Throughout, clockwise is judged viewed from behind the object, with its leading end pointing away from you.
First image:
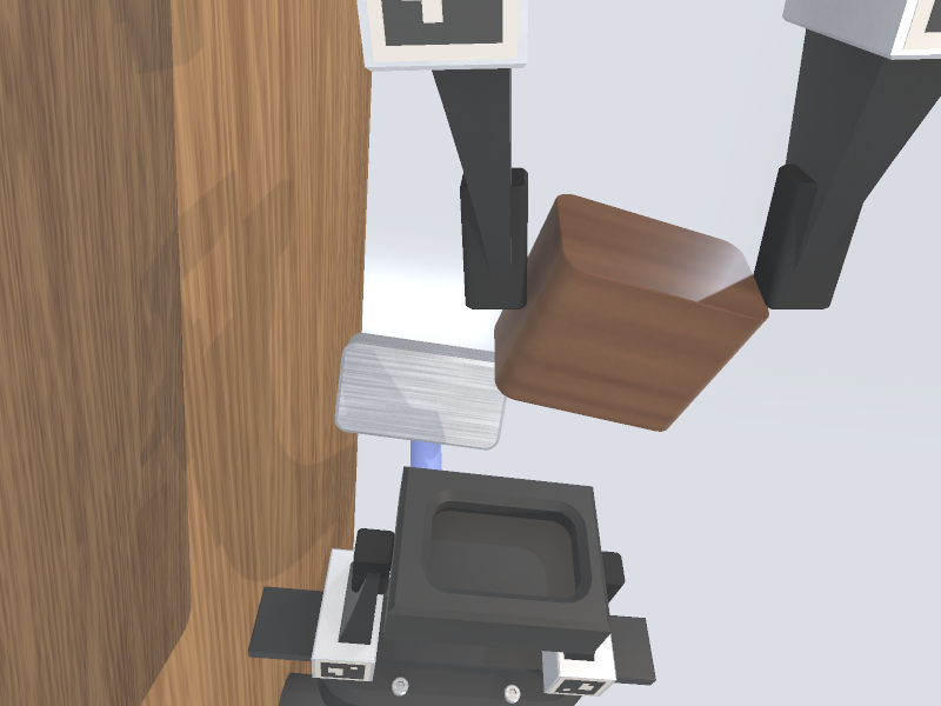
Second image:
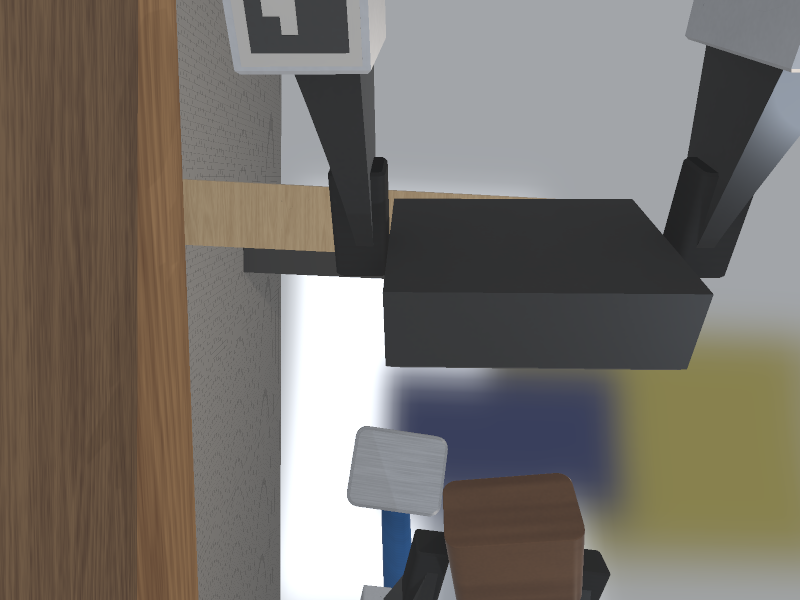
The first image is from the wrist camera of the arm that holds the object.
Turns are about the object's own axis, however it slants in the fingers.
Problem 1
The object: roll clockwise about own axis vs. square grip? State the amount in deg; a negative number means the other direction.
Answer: -2.0
